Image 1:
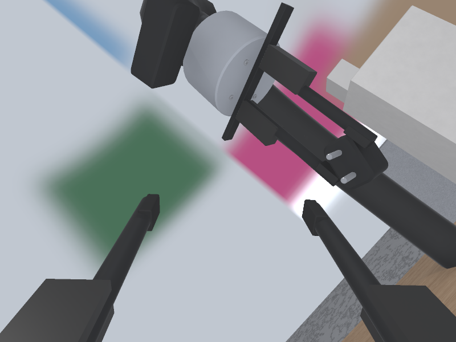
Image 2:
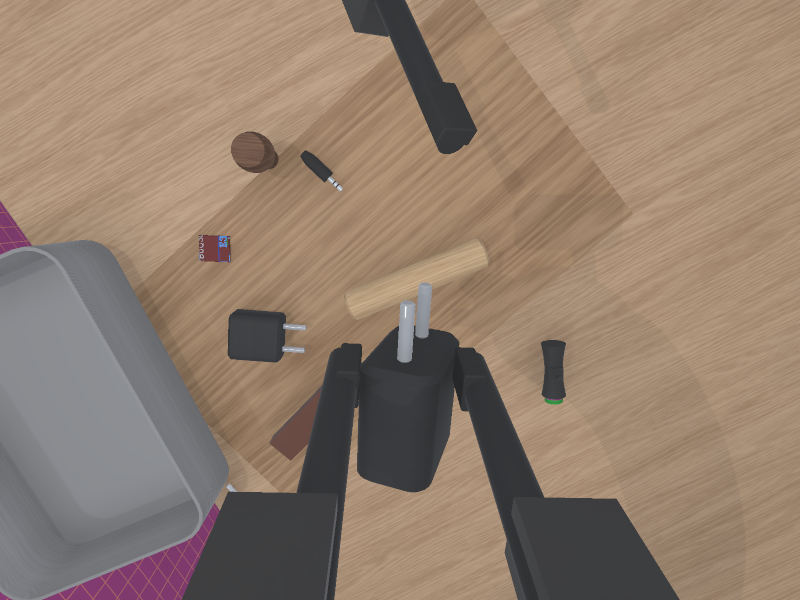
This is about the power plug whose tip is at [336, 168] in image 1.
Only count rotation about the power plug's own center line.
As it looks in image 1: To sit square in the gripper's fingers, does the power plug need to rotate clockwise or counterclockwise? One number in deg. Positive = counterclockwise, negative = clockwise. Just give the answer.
20
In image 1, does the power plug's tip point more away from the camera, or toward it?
toward
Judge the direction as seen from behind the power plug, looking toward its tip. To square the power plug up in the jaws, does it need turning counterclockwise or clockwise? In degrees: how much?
20° clockwise
